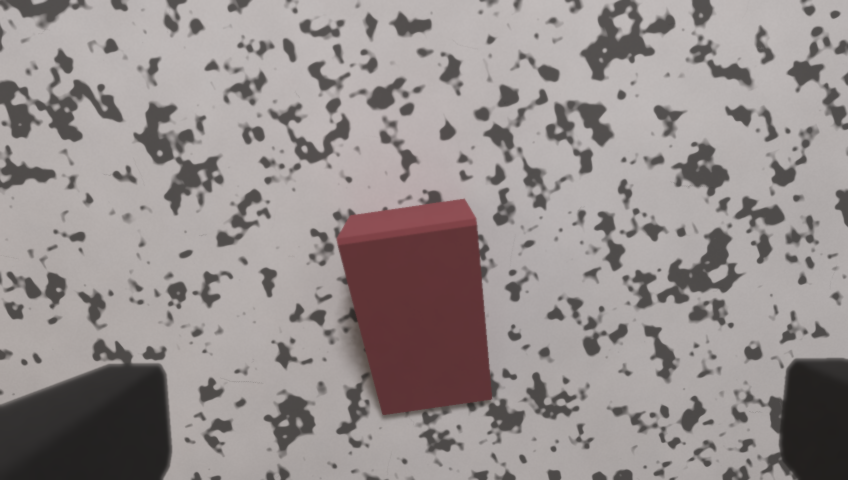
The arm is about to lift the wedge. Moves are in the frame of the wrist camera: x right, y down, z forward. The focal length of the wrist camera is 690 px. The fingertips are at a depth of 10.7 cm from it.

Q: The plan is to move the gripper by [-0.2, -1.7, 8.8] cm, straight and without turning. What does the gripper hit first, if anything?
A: Nothing

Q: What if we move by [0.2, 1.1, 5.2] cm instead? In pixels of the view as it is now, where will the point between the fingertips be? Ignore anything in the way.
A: [470, 403]

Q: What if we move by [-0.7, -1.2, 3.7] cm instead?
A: [432, 310]

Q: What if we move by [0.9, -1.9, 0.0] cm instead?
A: [538, 286]
